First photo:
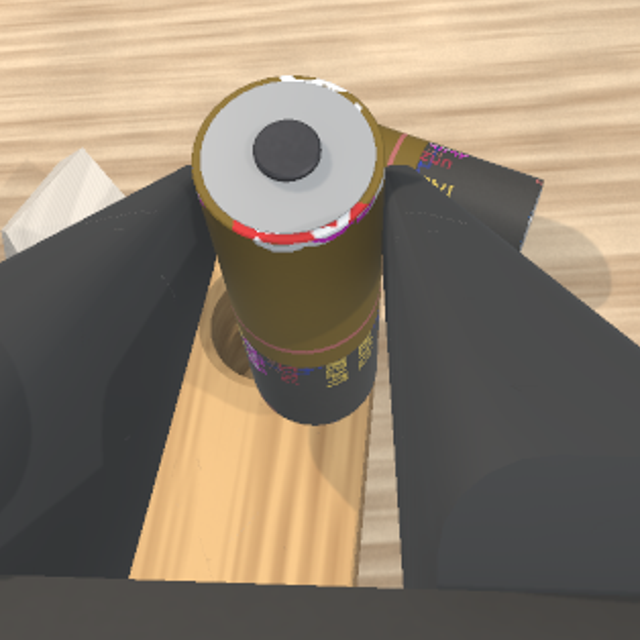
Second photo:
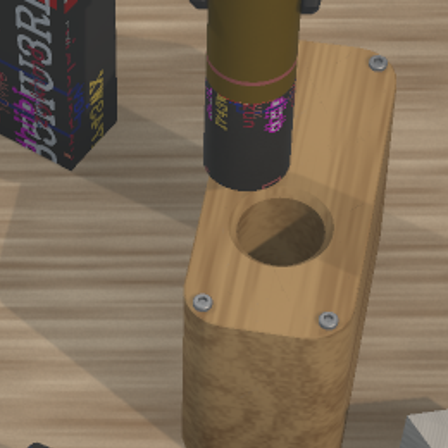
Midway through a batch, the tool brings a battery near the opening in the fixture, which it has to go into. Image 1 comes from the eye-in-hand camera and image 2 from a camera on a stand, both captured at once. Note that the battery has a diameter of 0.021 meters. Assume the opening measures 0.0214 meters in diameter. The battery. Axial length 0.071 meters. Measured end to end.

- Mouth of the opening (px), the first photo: (266, 320)
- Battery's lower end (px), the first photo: (314, 362)
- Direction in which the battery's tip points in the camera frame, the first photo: [0.07, 0.55, 0.83]
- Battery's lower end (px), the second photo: (246, 160)
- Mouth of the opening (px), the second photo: (281, 226)
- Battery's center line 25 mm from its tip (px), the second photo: (250, 86)
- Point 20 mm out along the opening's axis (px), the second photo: (284, 171)
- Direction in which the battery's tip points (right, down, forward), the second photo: [0.03, 0.59, 0.81]
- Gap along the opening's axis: 10.0 mm
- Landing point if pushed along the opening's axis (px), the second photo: (245, 187)
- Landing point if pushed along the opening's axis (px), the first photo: (316, 382)

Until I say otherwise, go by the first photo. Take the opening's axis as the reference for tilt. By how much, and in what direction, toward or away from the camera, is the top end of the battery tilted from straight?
2° toward the camera

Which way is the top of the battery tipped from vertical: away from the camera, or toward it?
toward

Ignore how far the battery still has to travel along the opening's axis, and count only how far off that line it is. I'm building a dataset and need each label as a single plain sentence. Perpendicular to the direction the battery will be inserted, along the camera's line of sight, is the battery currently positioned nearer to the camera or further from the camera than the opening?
It is positioned nearer to the camera.

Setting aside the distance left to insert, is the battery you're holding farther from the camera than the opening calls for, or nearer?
Nearer

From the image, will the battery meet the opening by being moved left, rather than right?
Yes

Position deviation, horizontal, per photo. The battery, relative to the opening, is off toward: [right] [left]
Right

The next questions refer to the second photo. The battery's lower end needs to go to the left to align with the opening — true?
No

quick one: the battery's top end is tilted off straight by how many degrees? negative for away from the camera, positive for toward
-2°
